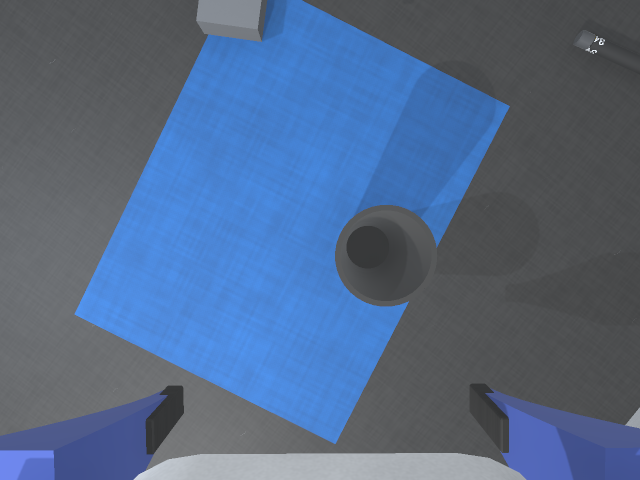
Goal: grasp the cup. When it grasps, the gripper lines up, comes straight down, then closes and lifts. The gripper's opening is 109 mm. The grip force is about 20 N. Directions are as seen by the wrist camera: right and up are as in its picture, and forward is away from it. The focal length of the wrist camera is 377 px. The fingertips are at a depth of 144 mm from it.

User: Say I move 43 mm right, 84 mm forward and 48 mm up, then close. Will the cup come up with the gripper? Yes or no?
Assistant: No

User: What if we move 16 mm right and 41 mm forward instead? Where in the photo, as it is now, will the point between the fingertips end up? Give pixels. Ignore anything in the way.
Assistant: (357, 363)

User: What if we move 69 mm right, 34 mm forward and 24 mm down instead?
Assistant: (471, 419)

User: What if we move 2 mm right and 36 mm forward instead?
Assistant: (329, 367)

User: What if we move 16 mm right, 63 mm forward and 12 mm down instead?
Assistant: (352, 372)

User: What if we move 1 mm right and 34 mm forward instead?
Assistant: (326, 368)

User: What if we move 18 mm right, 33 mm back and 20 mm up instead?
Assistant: (388, 377)

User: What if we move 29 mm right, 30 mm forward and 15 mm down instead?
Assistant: (387, 403)

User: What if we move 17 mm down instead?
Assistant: (326, 442)
